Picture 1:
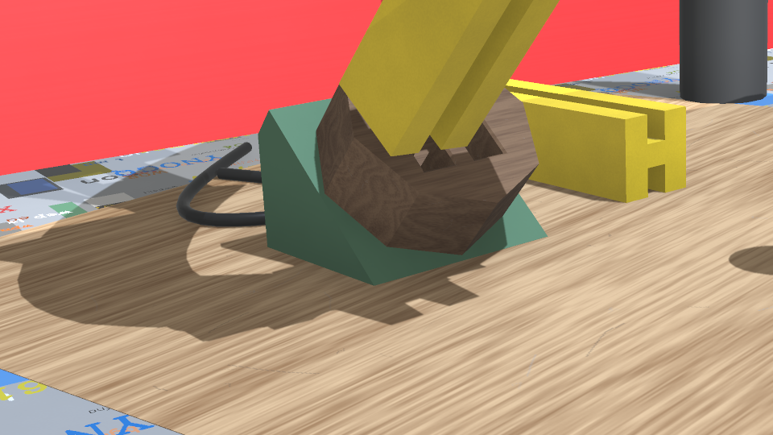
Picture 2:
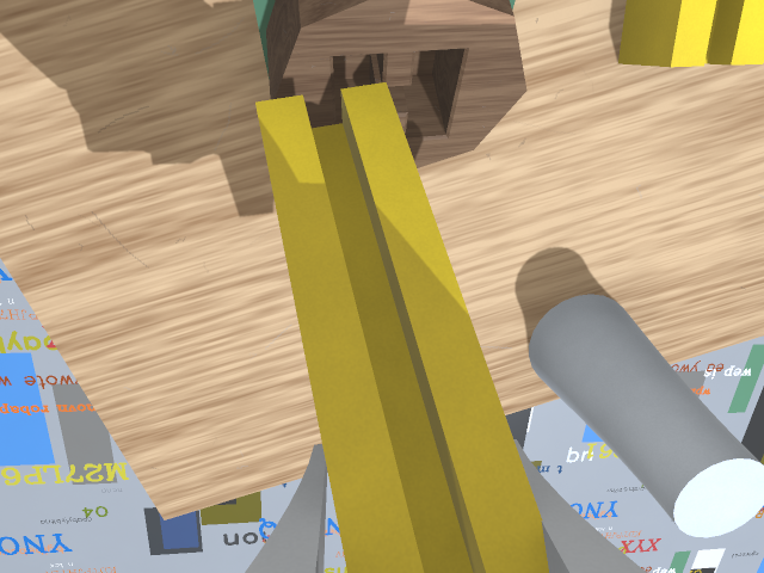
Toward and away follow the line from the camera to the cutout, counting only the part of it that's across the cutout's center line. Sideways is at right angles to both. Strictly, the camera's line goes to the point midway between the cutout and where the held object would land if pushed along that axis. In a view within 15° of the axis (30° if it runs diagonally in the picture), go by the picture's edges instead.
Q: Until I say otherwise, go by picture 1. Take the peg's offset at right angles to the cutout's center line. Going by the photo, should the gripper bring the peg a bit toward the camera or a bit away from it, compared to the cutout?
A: A bit away from the camera, 20 mm.
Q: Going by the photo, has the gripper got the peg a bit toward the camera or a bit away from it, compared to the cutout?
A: A bit toward the camera, 20 mm.
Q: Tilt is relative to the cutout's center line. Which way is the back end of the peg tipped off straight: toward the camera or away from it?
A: The back end is tipped away from the camera.
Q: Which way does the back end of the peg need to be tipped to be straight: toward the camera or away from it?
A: The back end needs to be tipped toward the camera.
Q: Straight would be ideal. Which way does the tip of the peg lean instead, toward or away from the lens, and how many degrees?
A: Toward the lens, 8°
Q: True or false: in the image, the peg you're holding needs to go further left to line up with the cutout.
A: False
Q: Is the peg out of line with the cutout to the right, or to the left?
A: left
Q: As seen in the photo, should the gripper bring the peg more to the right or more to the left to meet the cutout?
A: It should bring it more to the right.
